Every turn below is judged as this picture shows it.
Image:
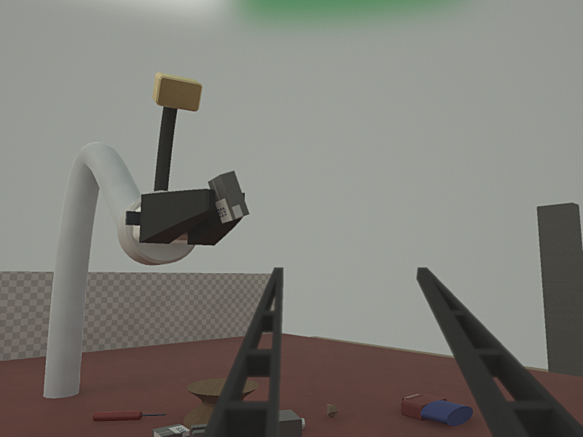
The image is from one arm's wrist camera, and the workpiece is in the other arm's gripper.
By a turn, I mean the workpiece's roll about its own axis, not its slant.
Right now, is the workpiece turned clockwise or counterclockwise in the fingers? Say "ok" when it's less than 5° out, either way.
counterclockwise
